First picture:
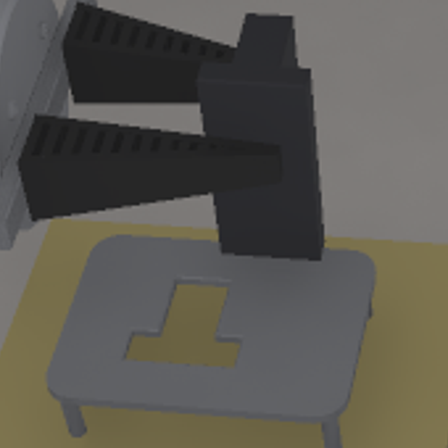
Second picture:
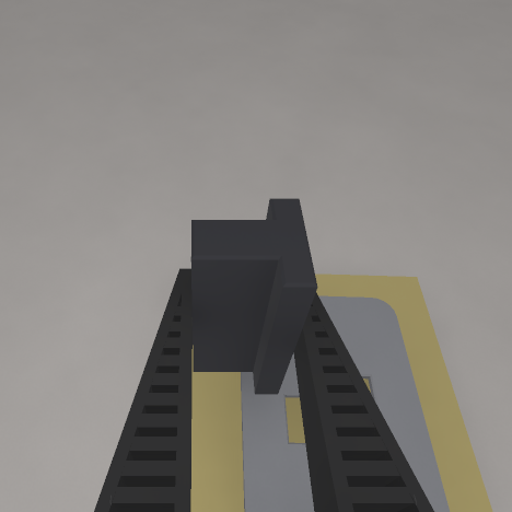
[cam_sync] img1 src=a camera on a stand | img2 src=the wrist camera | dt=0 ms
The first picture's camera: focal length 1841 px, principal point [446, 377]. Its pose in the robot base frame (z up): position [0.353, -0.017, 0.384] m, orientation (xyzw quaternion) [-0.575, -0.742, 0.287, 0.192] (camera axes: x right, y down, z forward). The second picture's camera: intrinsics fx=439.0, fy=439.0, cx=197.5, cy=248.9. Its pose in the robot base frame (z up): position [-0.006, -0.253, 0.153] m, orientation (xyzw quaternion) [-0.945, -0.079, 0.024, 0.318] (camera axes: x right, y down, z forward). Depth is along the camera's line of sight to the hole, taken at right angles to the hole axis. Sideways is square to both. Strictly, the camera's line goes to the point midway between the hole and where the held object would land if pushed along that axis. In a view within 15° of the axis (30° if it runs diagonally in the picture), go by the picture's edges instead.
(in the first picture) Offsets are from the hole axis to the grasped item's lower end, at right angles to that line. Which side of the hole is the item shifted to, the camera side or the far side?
The far side, 26 mm.
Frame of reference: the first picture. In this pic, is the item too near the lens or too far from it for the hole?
Too far
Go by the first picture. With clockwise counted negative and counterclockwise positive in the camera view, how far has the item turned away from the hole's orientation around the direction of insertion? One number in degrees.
+1.8°
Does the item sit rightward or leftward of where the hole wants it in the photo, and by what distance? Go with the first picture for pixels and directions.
Rightward, 31 mm
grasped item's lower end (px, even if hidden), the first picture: [279, 223]
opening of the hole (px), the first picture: [190, 319]
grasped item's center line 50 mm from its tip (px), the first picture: [265, 94]
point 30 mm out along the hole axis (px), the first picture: [173, 246]
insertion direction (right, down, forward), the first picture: [0.05, 0.65, 0.76]
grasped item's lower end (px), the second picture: [233, 355]
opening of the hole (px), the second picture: [333, 419]
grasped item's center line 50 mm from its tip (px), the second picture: [244, 276]
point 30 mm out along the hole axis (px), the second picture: [359, 389]
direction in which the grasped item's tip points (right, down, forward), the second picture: [0.00, 0.63, 0.77]
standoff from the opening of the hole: 6 mm
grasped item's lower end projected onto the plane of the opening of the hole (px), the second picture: [232, 362]
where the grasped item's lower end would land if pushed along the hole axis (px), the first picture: [281, 237]
